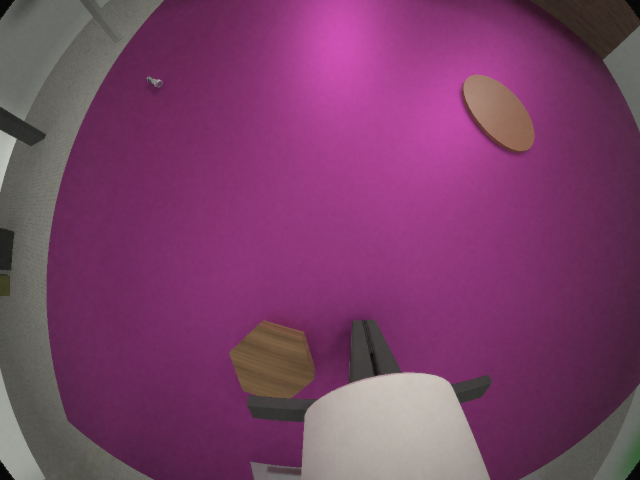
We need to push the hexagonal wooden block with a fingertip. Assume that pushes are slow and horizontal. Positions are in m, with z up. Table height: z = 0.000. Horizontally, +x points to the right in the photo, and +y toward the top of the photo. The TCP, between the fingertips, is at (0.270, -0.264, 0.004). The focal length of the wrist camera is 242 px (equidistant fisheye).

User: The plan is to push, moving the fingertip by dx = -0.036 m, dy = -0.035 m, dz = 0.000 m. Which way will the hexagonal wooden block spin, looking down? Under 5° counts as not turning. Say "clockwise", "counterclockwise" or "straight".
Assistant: clockwise

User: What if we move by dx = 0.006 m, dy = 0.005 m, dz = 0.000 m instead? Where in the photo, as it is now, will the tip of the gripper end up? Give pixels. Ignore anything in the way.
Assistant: (371, 319)

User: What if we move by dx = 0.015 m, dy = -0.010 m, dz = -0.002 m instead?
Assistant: (384, 339)
